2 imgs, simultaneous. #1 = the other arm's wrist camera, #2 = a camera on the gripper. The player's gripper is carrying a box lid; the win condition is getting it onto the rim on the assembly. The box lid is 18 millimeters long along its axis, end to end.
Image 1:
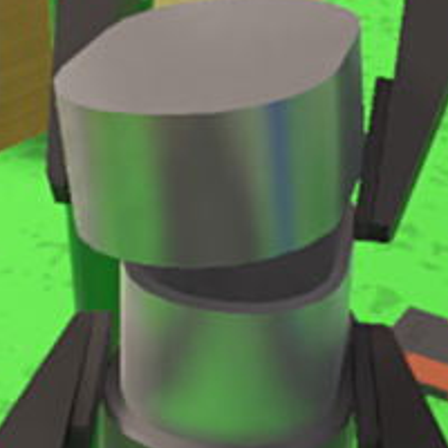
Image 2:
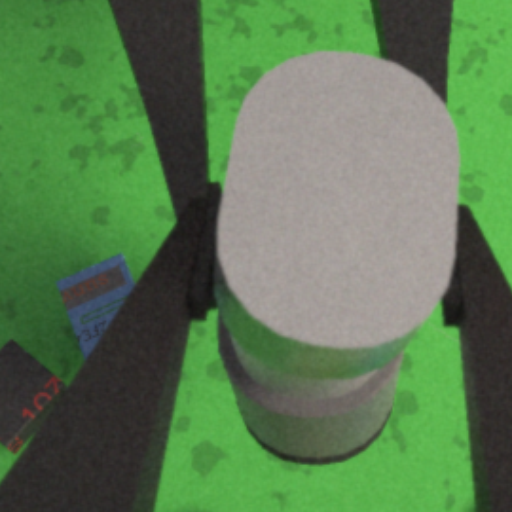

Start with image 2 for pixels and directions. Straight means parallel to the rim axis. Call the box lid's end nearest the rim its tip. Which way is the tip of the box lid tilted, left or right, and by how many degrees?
Left, 7.4 degrees
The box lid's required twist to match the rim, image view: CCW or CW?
CCW
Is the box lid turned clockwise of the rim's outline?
Yes.
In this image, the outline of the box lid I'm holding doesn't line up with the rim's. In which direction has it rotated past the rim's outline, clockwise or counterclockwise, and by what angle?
Clockwise, 4.3°.
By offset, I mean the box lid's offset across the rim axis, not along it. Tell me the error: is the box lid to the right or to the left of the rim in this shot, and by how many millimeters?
To the right, 2.6 millimeters
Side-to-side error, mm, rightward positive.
2.6 mm
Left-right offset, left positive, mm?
-2.6 mm
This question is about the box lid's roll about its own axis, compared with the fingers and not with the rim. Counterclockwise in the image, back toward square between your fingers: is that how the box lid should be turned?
Yes
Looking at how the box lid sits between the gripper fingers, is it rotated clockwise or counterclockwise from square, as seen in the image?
Clockwise
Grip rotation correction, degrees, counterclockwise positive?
+4.3°
